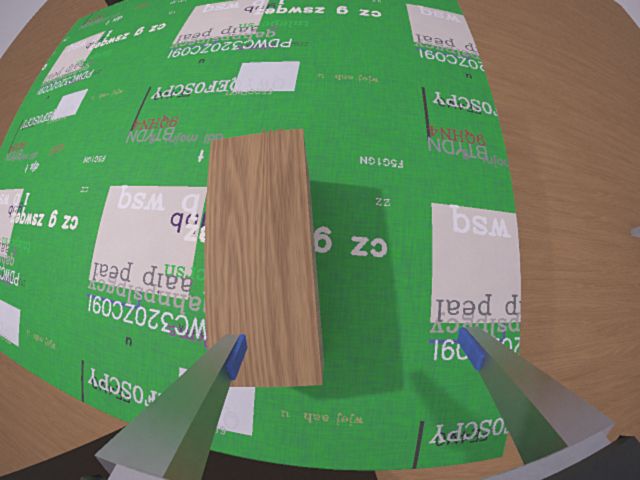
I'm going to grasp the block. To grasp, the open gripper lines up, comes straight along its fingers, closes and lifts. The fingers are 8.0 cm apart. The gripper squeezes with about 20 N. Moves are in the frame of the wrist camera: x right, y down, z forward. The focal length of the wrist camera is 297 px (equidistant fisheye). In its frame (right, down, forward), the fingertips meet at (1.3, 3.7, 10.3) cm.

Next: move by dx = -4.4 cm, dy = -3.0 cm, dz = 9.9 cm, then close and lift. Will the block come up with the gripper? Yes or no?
Yes

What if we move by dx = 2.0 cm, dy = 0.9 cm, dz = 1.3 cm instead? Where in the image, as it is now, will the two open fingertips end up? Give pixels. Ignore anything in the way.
(302, 352) and (481, 340)

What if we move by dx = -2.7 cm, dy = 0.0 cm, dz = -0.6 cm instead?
(174, 339) and (393, 344)
